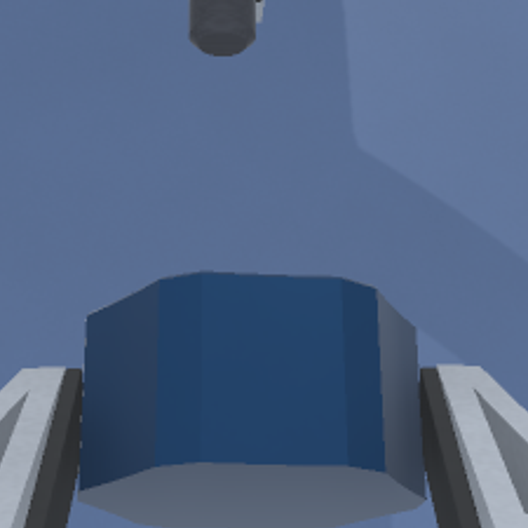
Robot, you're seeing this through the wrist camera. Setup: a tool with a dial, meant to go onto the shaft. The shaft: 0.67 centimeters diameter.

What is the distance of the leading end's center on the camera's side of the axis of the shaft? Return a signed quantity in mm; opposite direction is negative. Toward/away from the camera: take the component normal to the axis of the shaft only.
-3
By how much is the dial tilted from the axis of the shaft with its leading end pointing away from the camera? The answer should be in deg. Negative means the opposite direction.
0.0
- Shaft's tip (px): (222, 44)
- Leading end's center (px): (250, 325)
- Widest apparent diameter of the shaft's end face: 49 px
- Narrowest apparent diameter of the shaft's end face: 24 px
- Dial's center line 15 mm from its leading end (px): (251, 488)
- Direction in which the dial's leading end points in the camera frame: [0.00, -0.90, 0.44]
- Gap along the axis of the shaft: 28 mm
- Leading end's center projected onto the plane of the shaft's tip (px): (248, 58)
